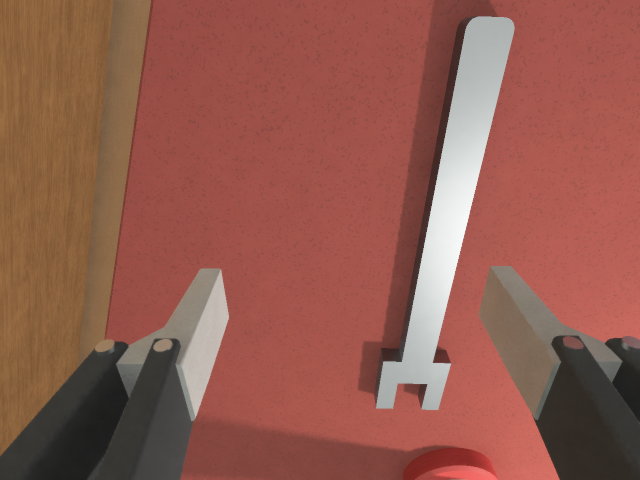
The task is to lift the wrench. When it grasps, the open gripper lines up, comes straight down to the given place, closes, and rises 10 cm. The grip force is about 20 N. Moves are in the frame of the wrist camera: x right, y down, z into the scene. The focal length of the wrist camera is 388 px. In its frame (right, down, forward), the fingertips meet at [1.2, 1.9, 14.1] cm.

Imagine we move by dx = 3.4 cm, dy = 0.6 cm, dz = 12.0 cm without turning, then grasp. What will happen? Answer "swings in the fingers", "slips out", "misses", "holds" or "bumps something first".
holds

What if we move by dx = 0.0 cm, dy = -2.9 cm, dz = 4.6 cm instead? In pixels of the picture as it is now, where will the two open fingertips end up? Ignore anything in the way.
[248, 220] and [443, 217]

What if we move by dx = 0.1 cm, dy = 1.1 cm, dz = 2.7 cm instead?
[243, 311] and [459, 309]
